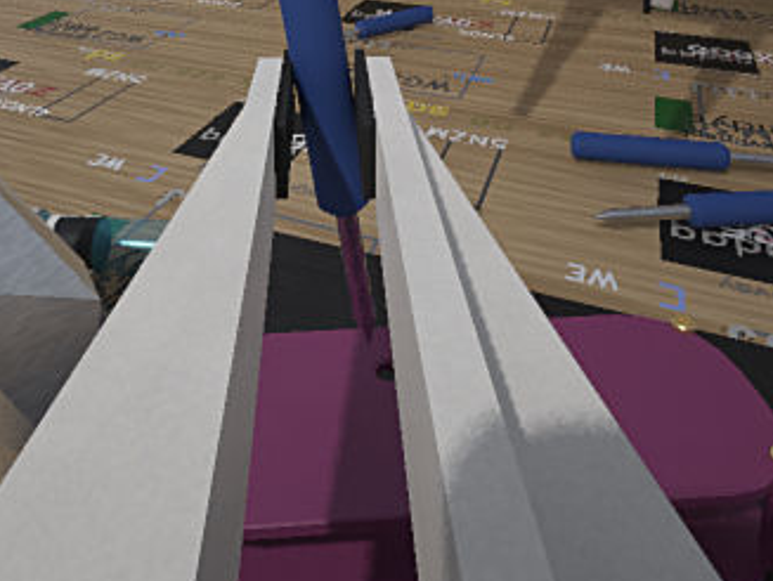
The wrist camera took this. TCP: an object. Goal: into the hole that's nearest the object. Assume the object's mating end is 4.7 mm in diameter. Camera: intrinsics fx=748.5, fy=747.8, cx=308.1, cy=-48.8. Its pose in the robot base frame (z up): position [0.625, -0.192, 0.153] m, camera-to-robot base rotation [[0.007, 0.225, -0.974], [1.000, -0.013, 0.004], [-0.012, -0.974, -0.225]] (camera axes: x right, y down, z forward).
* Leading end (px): (369, 342)
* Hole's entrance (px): (387, 369)
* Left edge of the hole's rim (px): (375, 368)
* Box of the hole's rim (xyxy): [375, 360, 399, 378]
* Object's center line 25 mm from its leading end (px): (351, 243)
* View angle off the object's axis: 49 deg
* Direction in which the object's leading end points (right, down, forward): [0.17, 0.96, 0.23]
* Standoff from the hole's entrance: 7.1 mm
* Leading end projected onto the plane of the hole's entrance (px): (369, 370)
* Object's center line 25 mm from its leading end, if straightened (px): (370, 241)
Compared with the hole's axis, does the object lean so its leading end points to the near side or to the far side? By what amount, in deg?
1 deg to the far side
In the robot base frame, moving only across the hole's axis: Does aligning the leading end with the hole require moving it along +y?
Yes
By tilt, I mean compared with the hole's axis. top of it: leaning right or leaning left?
left
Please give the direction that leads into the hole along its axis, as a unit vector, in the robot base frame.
[0.00, 0.00, -1.00]
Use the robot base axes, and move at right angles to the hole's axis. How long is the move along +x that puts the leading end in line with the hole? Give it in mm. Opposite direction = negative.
-0.3
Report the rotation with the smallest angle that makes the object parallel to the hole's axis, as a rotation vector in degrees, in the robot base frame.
[-9, 0, 0]
